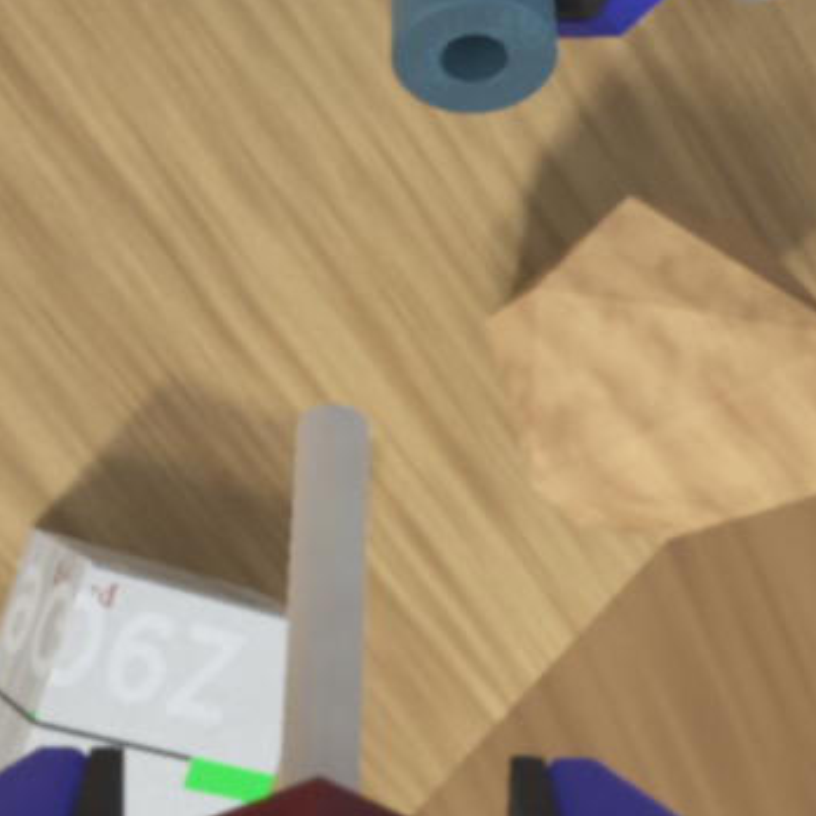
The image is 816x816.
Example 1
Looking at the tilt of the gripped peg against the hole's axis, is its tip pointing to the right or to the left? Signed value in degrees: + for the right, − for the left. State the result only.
1

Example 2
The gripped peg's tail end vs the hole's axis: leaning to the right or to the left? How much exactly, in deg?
1 deg left
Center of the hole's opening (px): (474, 60)
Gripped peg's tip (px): (333, 421)
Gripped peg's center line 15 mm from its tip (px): (324, 643)
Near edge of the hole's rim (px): (474, 36)
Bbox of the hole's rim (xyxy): [440, 36, 508, 84]
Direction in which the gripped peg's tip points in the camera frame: [0.04, -0.78, 0.63]
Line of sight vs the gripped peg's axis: 55 deg
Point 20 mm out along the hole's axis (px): (483, 286)
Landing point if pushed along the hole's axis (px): (339, 73)
